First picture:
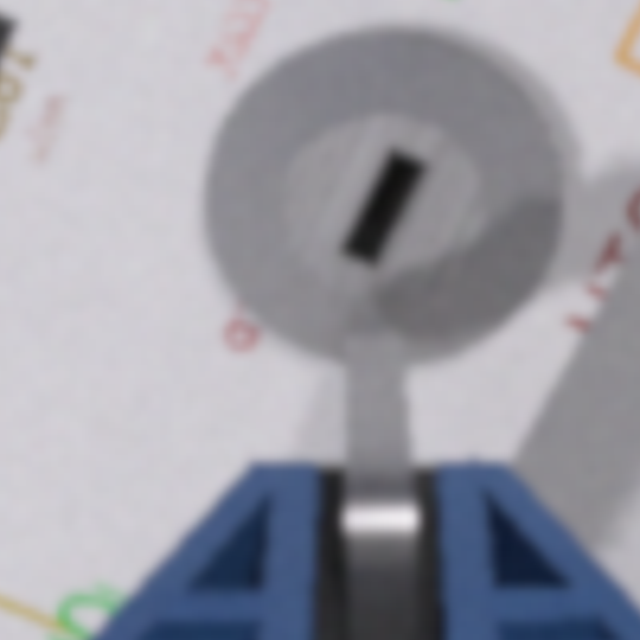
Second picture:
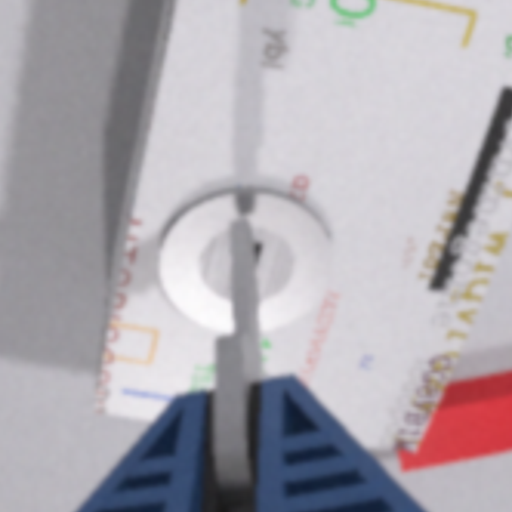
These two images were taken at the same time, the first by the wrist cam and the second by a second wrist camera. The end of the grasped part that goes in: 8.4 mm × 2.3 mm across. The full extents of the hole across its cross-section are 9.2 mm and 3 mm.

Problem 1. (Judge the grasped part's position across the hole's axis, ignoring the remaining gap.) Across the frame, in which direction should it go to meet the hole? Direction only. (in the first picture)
right
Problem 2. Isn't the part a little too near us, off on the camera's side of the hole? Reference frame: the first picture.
No
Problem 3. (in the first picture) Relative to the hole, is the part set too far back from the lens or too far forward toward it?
Too far back from the lens, 8 mm.
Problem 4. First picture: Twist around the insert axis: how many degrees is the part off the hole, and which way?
25°, counterclockwise
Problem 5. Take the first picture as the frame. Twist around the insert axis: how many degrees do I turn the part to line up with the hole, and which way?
25°, clockwise
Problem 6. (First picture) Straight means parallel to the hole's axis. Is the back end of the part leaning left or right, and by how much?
Right, 2°
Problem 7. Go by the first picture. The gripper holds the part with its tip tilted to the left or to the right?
The tip is tilted to the left.
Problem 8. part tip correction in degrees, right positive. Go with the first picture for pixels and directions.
2
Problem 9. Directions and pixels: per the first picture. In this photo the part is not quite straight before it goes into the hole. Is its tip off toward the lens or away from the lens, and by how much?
Away from the lens, 5°
